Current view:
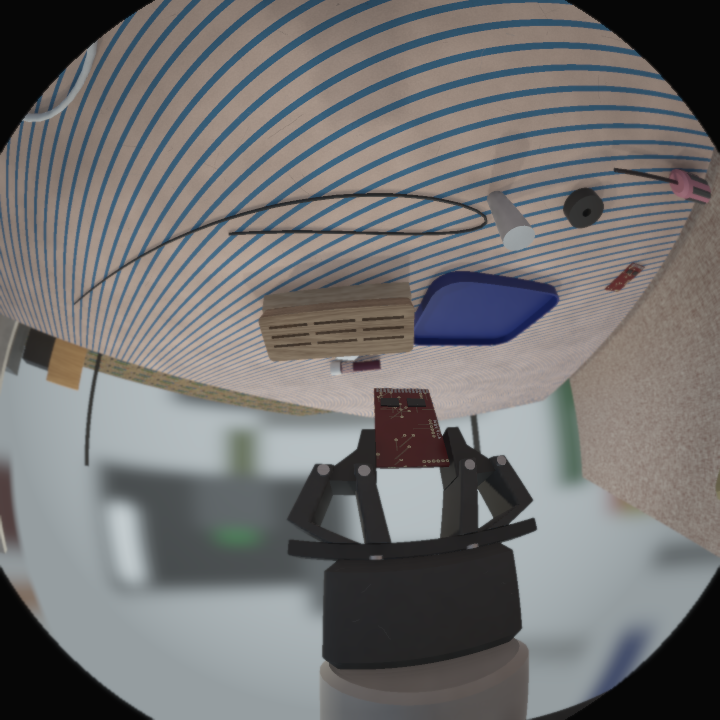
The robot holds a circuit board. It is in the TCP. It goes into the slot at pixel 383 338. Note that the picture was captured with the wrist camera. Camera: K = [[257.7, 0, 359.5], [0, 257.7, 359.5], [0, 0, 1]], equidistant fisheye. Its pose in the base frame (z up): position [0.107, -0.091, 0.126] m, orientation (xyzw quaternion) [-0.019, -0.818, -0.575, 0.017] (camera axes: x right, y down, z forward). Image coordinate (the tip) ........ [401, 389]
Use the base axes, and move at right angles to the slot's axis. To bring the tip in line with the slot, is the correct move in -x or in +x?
+x
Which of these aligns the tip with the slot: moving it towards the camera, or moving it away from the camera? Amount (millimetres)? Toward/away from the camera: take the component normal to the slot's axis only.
4.0 mm away
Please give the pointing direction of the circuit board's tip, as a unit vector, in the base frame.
[-0.06, 0.63, -0.77]
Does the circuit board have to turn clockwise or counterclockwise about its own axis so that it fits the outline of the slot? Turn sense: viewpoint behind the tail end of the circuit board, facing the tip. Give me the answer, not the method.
Counterclockwise
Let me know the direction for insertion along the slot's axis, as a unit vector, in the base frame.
[-0.03, 0.59, -0.81]
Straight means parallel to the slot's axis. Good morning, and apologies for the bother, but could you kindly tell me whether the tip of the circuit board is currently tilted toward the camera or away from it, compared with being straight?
Away
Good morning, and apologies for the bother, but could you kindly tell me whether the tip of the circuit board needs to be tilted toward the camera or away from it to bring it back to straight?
Toward
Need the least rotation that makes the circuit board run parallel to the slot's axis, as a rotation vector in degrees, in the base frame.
[-3, -1, -1]
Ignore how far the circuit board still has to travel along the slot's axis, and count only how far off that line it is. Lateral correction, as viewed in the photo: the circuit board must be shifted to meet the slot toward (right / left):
Left
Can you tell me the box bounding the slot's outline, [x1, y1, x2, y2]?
[363, 335, 404, 340]
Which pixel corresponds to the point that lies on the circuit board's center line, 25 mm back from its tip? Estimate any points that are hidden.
[406, 420]
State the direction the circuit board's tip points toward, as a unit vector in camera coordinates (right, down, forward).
[0.03, -0.51, 0.86]
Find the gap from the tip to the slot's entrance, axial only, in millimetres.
67.2
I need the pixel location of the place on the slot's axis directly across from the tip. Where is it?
[393, 396]
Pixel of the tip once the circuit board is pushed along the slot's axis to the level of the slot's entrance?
[389, 332]
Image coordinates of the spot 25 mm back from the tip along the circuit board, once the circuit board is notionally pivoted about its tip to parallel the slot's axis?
[407, 422]
